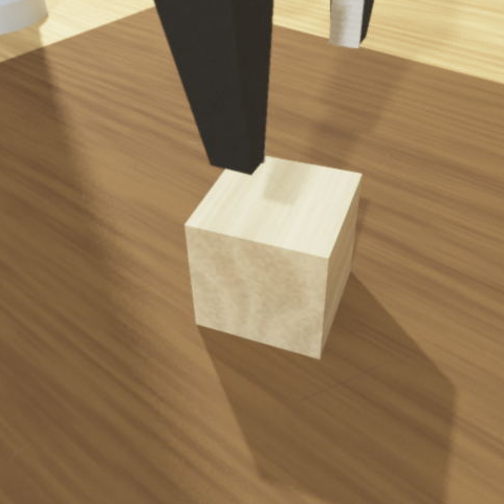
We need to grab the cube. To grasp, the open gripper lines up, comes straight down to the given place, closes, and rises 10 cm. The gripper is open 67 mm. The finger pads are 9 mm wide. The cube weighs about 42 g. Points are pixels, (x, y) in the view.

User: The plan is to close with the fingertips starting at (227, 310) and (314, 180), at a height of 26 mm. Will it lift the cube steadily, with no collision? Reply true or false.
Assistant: true
